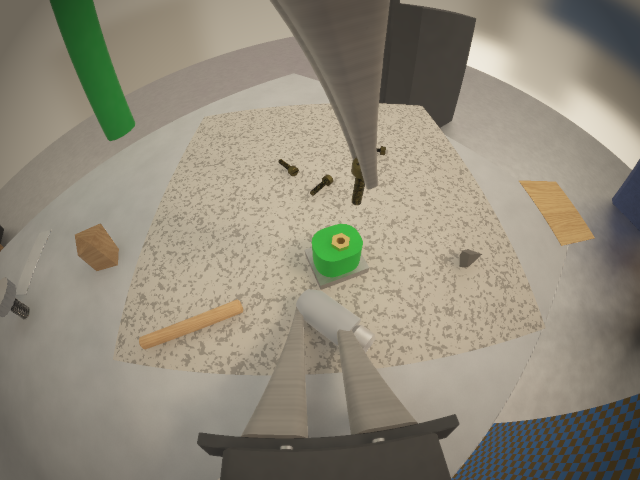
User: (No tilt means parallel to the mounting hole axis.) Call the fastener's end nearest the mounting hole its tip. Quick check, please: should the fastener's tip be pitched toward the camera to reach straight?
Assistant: Yes
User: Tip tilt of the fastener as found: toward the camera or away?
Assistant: As found, the tip is tilted 4.0° away from the camera.
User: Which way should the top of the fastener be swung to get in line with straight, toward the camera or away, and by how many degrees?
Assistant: Away from the camera, 4.0°
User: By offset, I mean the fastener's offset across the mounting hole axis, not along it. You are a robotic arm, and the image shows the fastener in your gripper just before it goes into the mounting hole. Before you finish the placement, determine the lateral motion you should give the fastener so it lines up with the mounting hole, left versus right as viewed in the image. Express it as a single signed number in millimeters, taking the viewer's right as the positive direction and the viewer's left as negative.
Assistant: -6 mm
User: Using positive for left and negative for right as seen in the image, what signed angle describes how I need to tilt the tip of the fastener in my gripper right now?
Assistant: -3.0°
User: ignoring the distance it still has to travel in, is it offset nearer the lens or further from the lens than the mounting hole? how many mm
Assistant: nearer the lens, 7 mm
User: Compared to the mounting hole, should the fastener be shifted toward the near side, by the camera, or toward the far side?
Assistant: Toward the far side, 7 mm.
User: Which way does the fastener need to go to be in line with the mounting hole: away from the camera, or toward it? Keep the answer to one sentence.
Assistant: It needs to go away from the camera.
